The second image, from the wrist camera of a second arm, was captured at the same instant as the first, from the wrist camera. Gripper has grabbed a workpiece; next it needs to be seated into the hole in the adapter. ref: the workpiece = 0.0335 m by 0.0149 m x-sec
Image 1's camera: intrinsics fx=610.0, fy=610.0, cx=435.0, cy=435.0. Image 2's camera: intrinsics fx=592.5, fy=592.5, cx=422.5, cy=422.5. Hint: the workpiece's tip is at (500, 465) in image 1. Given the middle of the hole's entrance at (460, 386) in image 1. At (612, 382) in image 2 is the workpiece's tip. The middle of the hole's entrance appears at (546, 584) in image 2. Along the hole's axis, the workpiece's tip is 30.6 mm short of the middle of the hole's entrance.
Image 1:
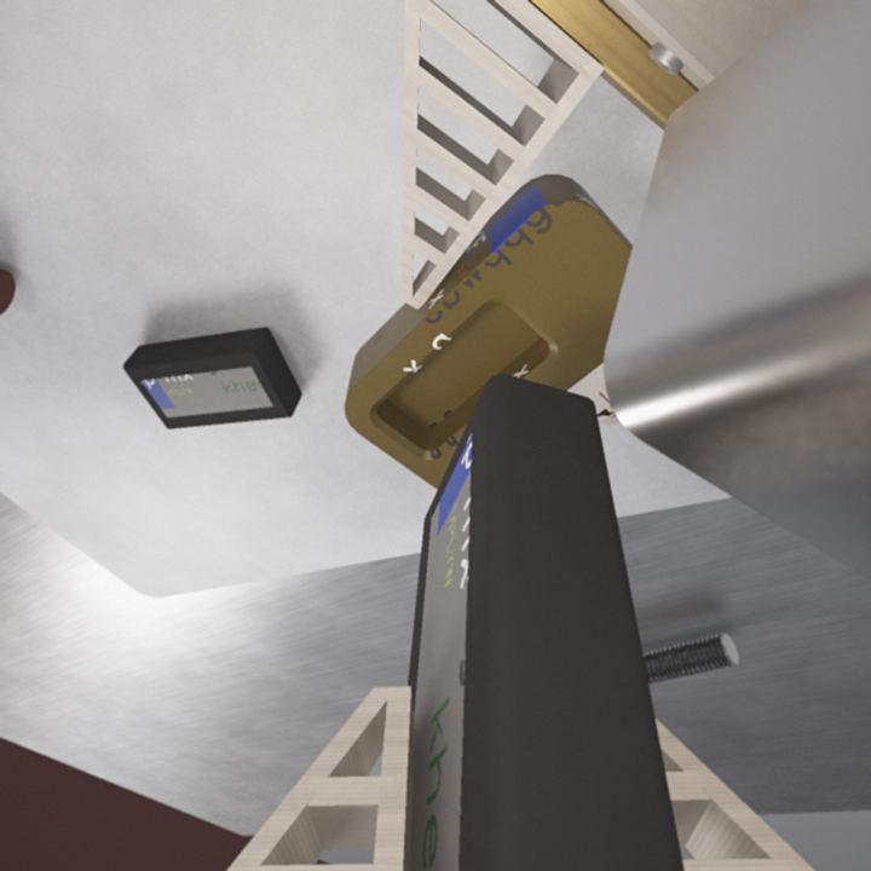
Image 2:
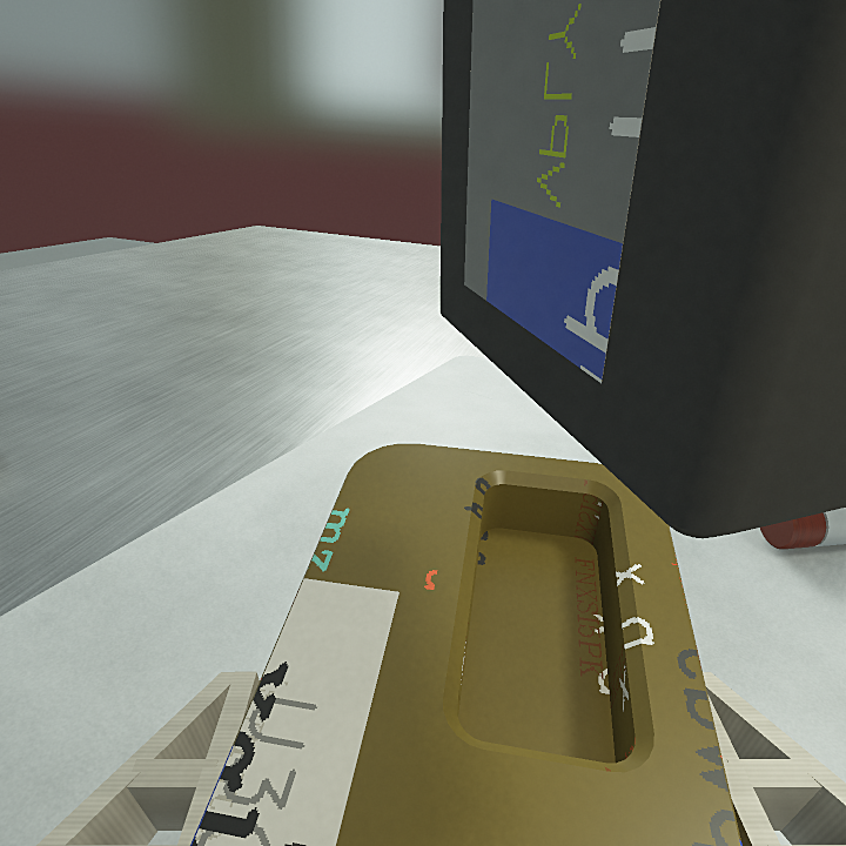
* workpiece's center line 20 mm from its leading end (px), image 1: (502, 583)
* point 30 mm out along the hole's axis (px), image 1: (467, 492)
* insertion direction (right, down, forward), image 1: [0.00, -0.61, 0.80]
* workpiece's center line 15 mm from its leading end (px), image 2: (651, 141)
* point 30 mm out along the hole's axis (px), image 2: (593, 339)
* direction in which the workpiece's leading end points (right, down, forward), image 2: [0.00, 0.88, 0.47]
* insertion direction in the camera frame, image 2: [0.00, 0.81, 0.58]
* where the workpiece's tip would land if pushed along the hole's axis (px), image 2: (553, 645)
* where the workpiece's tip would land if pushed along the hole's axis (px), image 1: (486, 359)

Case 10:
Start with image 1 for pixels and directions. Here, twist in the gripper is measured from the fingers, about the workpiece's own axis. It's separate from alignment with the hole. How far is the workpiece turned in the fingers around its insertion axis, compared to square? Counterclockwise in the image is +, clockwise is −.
-18°

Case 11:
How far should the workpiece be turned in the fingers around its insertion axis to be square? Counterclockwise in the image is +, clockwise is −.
18°

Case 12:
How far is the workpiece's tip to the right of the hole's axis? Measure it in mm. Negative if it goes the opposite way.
+5.3

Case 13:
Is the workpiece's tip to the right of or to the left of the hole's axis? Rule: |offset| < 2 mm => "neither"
right

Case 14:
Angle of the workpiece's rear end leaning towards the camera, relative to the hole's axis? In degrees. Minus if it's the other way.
-6

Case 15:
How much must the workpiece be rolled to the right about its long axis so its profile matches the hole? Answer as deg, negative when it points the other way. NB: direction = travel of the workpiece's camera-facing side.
+27

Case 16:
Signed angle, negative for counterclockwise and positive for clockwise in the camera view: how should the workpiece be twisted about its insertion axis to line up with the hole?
27°

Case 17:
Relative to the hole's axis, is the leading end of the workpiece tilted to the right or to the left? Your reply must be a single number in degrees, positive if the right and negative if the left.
+5

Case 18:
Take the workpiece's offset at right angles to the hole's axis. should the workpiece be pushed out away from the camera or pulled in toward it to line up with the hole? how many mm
pushed out away from the camera, 5.3 mm

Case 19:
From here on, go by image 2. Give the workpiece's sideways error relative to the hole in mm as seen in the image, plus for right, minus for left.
+1.9 mm

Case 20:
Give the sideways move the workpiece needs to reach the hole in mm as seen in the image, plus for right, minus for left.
-1.9 mm
